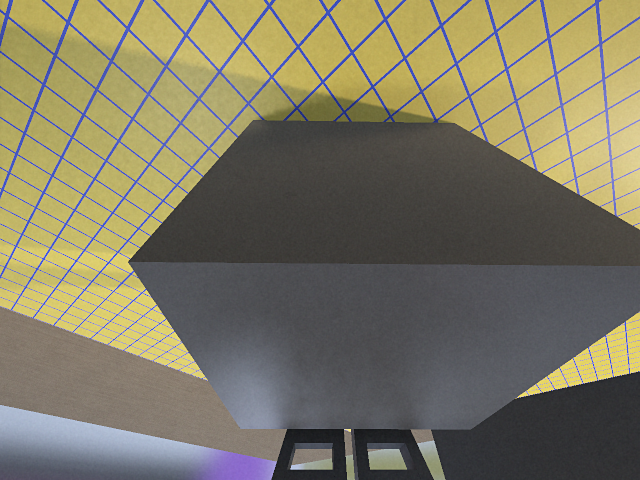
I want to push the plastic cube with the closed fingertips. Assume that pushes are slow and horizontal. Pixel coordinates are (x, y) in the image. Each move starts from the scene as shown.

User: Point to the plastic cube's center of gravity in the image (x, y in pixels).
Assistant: (355, 265)

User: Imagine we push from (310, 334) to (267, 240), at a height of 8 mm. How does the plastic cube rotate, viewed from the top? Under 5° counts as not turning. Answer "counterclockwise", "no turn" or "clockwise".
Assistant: clockwise

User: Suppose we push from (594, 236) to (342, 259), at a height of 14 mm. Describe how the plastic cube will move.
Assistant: It slides, and turns clockwise by about 25° (seen from above).
